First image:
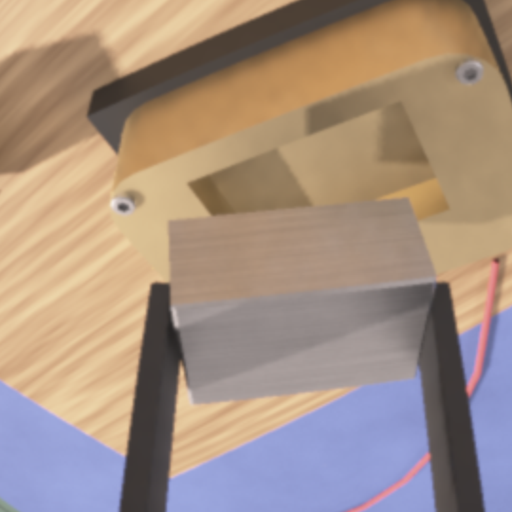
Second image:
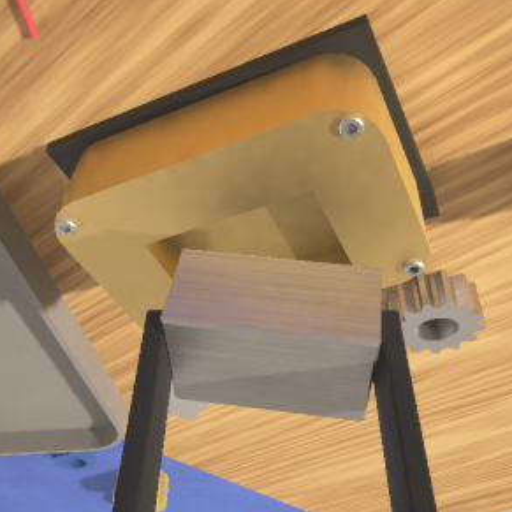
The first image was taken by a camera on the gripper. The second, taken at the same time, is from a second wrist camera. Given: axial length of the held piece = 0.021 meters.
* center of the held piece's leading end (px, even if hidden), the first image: [289, 262]
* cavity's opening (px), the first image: [322, 196]
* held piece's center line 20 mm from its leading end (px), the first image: [305, 346]
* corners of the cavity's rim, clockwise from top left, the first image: [186, 183], [401, 100], [450, 209], [257, 275]
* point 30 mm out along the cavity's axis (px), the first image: [333, 315]
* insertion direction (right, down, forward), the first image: [-0.04, -0.68, 0.73]
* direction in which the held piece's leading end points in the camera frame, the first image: [-0.14, -0.66, 0.74]
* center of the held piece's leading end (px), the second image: [280, 299]
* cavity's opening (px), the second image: [253, 261]
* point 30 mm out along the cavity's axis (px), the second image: [245, 360]
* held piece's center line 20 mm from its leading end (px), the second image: [268, 372]
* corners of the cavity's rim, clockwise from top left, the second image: [144, 245], [312, 190], [358, 276], [204, 318]
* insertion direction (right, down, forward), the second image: [0.04, -0.69, 0.72]
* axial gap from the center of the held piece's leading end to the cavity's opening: 14.8 mm
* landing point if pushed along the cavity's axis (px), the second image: [281, 253]
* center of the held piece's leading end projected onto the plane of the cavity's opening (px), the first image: [287, 207]
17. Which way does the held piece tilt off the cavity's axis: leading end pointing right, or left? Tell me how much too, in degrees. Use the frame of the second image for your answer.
right, 6°
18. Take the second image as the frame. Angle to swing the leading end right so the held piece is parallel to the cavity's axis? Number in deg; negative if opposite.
-6
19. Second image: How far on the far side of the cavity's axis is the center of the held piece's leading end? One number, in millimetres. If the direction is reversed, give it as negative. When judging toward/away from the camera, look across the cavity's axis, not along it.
-3.1
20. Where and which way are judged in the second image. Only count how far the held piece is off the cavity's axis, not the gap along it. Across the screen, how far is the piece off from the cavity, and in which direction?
7.0 mm to the right
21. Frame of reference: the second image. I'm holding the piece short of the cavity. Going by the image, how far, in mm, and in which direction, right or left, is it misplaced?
7.0 mm, right
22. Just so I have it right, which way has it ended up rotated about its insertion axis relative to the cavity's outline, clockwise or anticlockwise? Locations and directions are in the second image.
Clockwise
